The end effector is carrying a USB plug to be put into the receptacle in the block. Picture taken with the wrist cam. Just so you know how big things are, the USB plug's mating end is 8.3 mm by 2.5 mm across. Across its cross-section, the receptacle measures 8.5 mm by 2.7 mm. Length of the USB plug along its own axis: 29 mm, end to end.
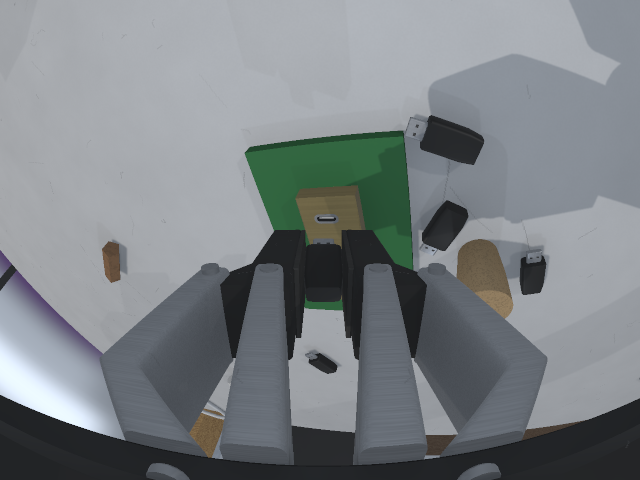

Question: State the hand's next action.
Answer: Swing the USB plug's rear end 11° left and 9° to the far side, pivoting on its tip. Turn it 12° counterclockwise, as seen from its rear end. Move the USB plug 2 mm left and 2 mm to the far side. Then slide it straight in.
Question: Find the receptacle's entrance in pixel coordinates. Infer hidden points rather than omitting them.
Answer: (326, 218)
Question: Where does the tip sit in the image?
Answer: (323, 240)
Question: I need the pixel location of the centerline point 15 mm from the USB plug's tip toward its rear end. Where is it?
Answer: (323, 266)
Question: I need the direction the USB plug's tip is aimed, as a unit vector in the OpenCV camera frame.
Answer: [0.00, -0.62, 0.79]
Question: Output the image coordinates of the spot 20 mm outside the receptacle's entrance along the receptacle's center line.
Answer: (315, 250)
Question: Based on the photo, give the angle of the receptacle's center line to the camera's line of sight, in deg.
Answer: 41
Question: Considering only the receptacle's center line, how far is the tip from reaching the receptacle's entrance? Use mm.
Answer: 16 mm
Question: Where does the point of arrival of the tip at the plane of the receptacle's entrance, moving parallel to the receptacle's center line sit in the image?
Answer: (331, 216)
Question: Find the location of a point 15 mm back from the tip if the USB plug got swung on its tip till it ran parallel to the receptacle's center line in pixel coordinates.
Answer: (314, 268)
